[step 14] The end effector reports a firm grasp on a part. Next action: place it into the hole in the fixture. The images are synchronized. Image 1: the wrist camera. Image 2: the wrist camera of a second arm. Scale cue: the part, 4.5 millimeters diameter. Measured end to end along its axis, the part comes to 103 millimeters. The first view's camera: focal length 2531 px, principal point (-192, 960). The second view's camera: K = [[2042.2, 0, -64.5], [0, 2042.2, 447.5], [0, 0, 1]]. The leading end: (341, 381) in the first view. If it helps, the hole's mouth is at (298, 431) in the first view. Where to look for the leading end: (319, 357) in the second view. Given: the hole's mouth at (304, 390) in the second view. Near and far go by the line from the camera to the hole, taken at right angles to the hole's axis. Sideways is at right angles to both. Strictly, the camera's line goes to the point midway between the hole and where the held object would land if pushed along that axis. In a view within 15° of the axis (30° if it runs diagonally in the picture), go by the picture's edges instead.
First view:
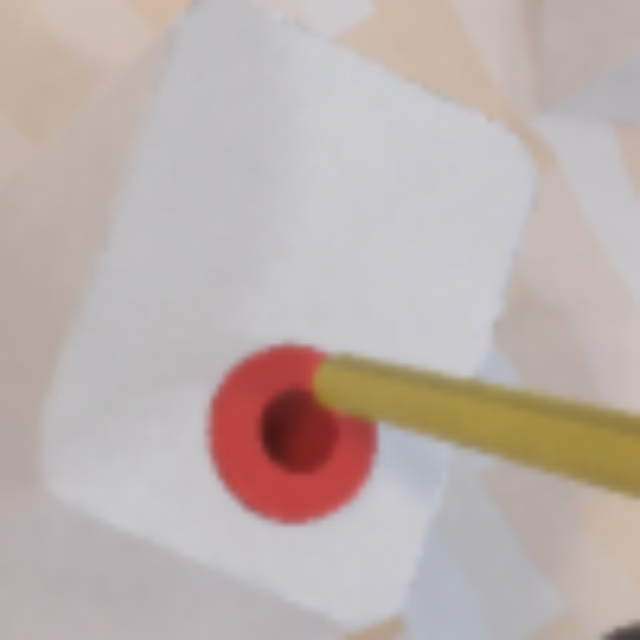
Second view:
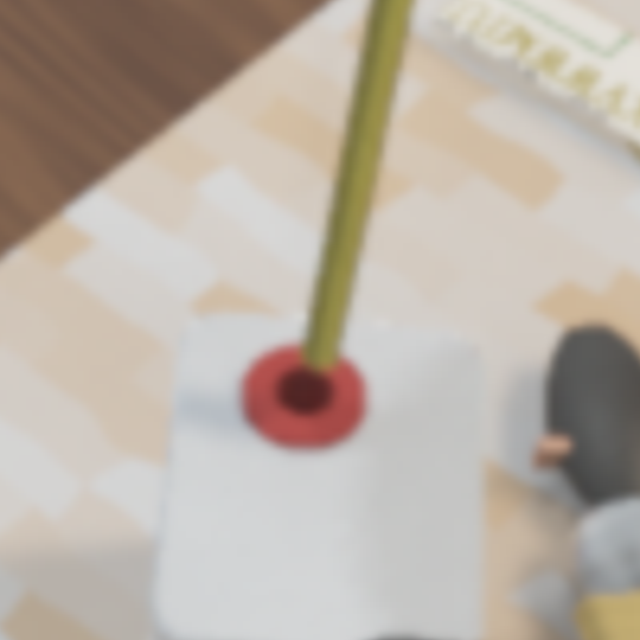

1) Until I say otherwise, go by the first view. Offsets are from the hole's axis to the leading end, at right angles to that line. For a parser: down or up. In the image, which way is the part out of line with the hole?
up
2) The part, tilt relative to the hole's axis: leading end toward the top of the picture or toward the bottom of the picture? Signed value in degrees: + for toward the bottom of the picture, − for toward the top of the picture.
-10
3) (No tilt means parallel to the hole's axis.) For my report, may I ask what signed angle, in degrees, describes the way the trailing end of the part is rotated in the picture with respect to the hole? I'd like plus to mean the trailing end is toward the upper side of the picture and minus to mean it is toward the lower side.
-10°
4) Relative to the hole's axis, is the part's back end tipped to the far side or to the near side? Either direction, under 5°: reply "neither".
near side
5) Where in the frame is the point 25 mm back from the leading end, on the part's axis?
(433, 404)
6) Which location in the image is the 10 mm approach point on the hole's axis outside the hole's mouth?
(354, 402)
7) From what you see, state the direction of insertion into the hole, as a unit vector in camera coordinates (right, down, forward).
[-0.25, 0.03, 0.97]
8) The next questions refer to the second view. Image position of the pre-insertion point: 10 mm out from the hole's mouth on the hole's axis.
(311, 337)
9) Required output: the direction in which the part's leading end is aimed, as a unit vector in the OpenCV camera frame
[-0.07, 0.82, 0.57]
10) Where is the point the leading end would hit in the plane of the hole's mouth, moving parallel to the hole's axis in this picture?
(312, 403)
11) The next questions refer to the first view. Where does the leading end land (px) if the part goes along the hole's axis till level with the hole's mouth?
(293, 407)
